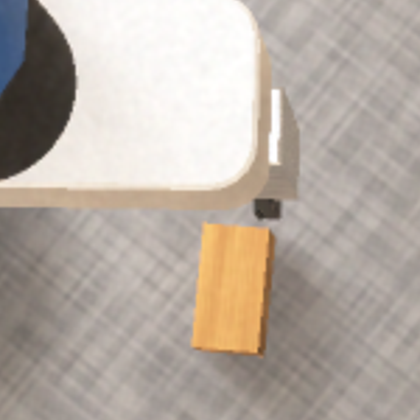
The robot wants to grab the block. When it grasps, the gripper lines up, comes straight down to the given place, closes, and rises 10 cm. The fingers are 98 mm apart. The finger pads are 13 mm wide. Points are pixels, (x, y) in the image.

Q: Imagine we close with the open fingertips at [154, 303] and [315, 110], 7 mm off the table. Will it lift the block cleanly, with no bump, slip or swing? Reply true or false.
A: false
